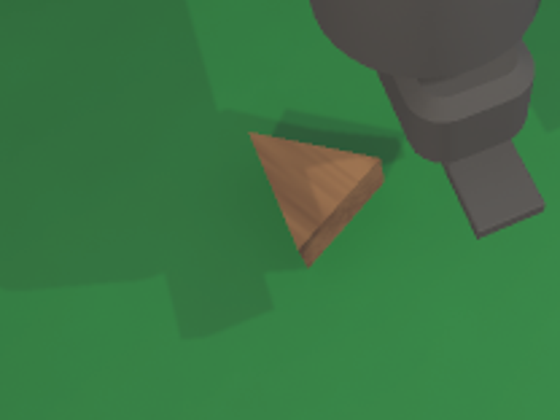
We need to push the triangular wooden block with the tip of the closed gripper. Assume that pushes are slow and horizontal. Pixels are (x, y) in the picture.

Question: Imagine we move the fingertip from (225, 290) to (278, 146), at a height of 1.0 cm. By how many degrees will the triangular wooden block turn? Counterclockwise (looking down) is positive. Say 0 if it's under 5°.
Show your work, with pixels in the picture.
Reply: In the picture, it goes mostly up.
The center of mass is at (313, 189).
The push's line passes left of the center of mass.
Pushing up, left of the center of mass, turns it clockwise.
Answer: -30
